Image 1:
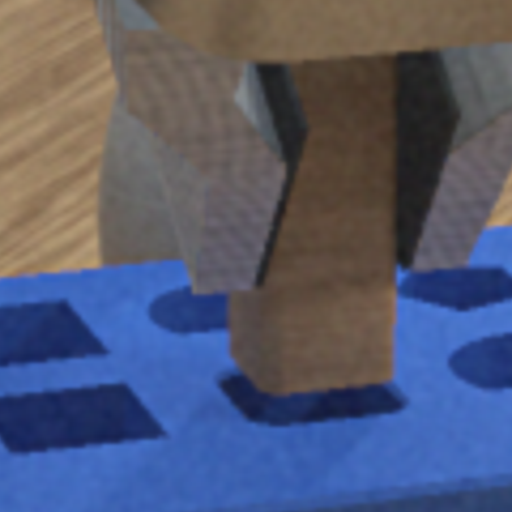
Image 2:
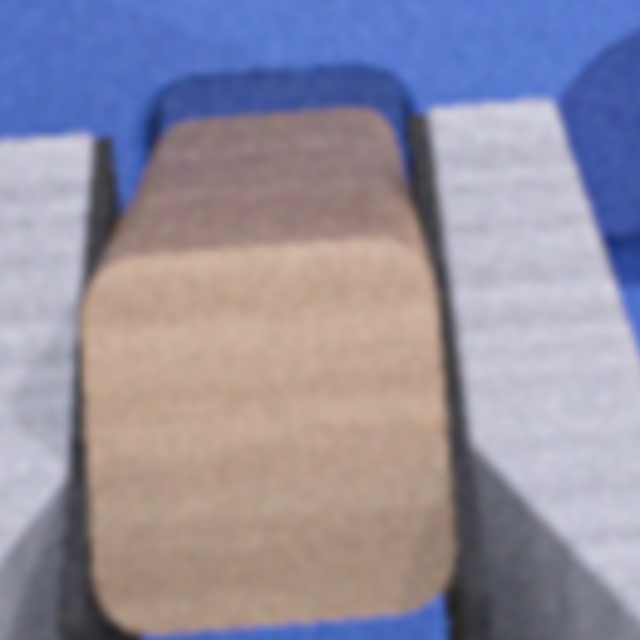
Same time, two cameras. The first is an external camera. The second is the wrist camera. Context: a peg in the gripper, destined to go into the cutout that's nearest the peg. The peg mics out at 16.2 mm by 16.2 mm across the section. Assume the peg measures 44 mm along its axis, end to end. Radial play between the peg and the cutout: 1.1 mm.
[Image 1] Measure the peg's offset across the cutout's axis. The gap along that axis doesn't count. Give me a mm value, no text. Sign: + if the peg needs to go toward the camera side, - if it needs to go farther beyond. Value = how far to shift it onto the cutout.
-1
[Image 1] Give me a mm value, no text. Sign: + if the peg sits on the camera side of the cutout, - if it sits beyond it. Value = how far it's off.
1
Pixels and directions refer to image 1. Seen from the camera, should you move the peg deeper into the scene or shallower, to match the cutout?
Deeper
